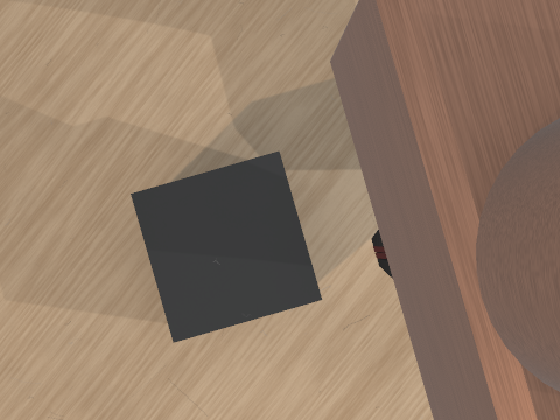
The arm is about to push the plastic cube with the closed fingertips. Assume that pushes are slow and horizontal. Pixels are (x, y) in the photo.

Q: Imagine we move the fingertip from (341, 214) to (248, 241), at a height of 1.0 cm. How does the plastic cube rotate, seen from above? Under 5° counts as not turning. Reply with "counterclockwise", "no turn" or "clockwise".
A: no turn
